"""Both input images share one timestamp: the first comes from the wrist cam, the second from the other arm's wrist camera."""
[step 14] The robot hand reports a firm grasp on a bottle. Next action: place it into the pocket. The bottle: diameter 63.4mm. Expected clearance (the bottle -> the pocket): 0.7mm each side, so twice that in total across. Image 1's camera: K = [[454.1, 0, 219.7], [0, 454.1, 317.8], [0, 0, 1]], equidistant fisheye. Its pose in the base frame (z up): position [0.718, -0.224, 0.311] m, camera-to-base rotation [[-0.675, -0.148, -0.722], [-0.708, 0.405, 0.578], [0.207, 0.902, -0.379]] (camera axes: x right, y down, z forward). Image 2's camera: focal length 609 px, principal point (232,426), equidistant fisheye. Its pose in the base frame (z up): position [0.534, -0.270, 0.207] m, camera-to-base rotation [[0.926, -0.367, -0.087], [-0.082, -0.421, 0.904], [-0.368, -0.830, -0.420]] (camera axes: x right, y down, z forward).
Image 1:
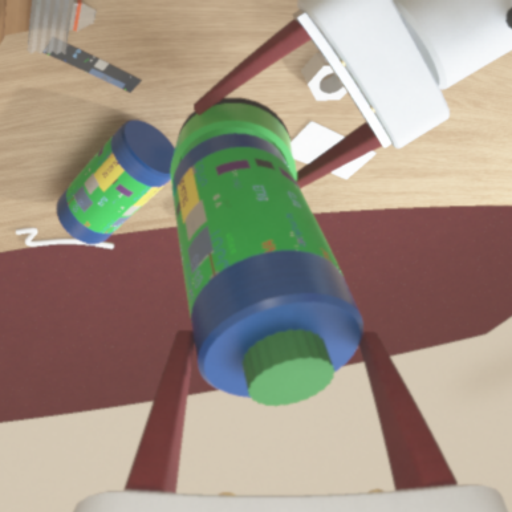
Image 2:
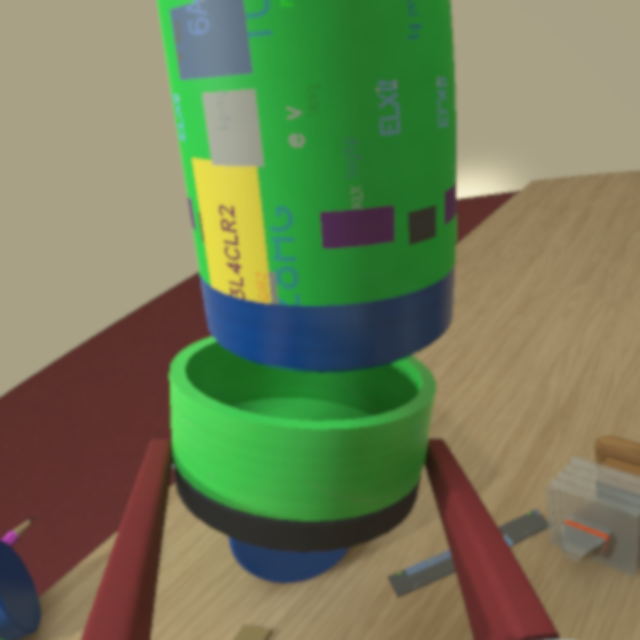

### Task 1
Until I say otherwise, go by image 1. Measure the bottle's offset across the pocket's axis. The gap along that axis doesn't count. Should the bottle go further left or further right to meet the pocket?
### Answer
right
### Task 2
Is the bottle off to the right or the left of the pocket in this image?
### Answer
The left
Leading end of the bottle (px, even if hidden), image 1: (230,183)
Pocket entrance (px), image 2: (304,367)
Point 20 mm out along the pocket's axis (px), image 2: (308,296)
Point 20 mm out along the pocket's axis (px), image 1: (232,196)
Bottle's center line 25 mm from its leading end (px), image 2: (324,222)
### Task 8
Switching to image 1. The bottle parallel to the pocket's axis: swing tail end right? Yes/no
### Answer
No
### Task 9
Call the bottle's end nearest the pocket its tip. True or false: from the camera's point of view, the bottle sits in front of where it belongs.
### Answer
True
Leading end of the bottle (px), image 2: (330,314)
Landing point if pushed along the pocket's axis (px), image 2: (326,372)
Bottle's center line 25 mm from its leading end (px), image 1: (239,210)
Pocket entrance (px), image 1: (233,177)
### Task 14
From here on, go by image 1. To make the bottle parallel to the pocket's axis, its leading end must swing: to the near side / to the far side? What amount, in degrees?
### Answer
Far side, 1°
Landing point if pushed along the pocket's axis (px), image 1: (231,167)
